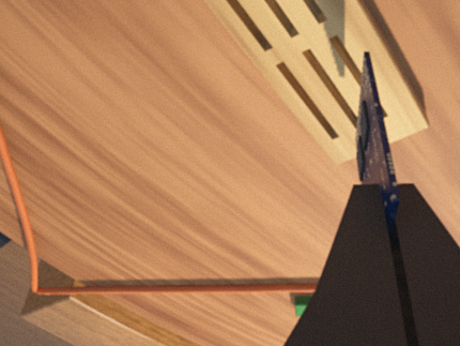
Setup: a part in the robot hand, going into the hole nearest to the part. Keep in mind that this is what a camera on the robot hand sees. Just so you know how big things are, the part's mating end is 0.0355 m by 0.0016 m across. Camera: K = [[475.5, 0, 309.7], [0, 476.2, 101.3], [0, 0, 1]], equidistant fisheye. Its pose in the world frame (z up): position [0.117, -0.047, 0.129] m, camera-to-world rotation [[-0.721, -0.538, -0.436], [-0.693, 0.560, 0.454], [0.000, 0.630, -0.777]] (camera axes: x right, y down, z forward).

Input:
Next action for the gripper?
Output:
Swing the part's back end 5° towards the camera, pivoting on its leading end. Twist it 30° counterclockwise, as seen from its back end. Move the part 2 mm away from the camera. Then push it straight in.

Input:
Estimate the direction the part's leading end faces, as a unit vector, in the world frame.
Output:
[0.08, -0.03, -1.00]

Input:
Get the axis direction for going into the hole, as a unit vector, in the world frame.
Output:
[0.00, 0.00, -1.00]

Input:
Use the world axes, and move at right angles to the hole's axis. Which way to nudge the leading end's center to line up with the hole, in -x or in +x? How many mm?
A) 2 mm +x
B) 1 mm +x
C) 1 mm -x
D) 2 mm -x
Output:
D

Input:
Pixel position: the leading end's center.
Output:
(361, 98)

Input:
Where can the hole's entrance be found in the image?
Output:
(360, 80)

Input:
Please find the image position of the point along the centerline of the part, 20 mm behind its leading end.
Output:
(370, 150)

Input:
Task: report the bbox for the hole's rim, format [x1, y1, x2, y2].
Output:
[328, 34, 388, 119]

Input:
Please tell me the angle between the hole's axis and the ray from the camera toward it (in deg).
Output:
37

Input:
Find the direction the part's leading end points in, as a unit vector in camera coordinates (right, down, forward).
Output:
[-0.04, -0.68, 0.73]

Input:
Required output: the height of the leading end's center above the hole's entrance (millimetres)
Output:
12

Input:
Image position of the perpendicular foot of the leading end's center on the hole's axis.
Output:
(363, 103)

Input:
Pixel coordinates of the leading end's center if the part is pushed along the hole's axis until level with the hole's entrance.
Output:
(358, 75)

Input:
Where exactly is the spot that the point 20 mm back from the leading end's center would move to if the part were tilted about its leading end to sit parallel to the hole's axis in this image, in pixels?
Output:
(368, 146)
